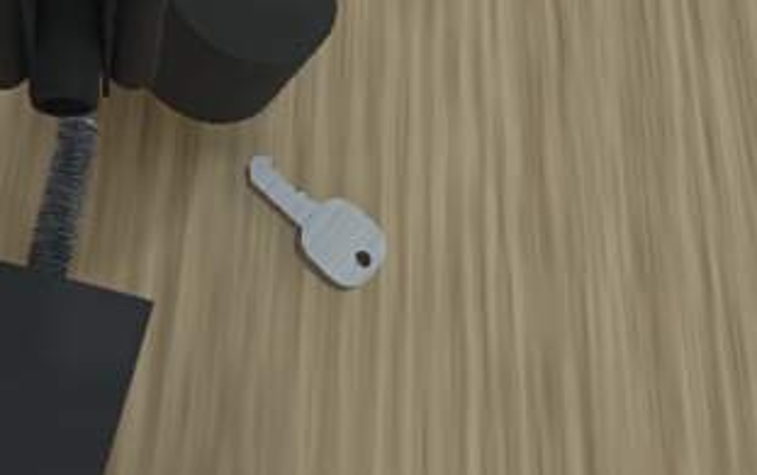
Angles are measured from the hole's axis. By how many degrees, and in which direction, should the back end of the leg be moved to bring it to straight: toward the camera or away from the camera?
2.8°, away from the camera

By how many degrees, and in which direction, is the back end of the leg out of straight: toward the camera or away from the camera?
2.8°, toward the camera

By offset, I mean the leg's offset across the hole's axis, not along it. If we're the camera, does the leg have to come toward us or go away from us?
toward us

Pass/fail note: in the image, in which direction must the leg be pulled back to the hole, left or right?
Left

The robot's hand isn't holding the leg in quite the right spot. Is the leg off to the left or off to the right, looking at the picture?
It's off to the right.

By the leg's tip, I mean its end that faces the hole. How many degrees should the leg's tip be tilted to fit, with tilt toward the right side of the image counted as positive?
-9.6°

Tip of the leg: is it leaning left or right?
Right.
